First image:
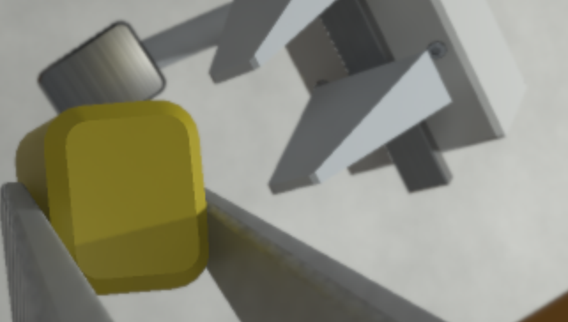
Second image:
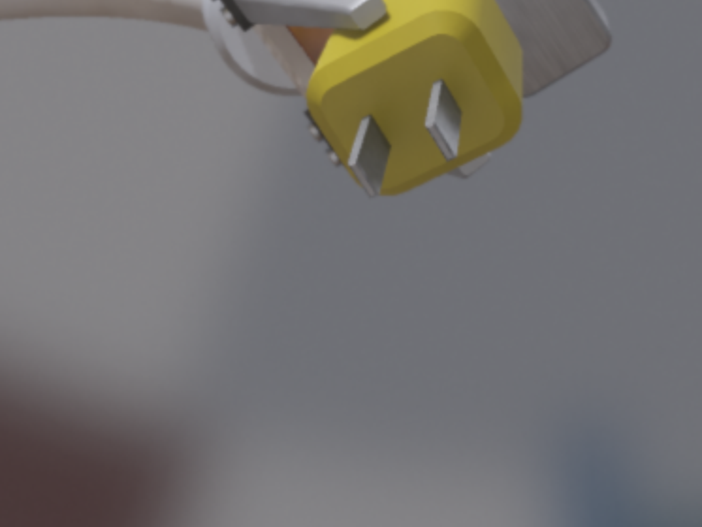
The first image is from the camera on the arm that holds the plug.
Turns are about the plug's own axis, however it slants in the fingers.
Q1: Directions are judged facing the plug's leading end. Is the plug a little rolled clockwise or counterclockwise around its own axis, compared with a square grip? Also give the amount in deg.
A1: clockwise, 5°
